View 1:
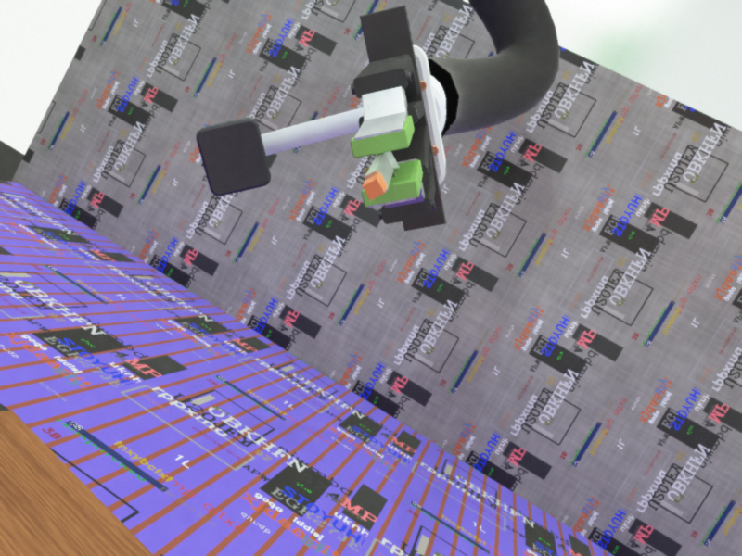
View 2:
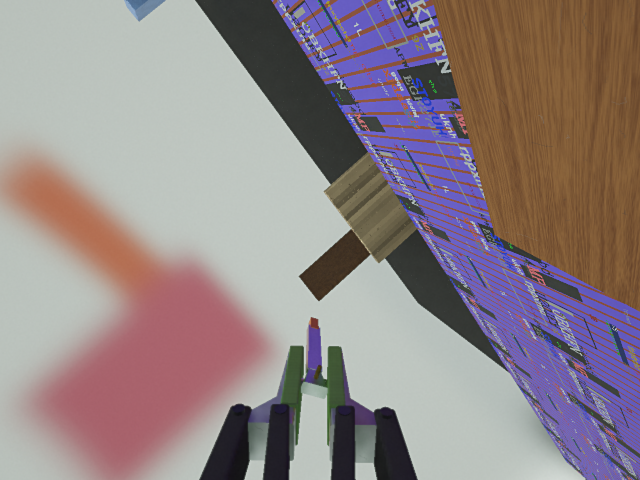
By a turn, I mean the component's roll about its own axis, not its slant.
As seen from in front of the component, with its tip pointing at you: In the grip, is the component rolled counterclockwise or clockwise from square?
Counterclockwise

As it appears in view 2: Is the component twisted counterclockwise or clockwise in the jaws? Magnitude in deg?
Clockwise, 17°
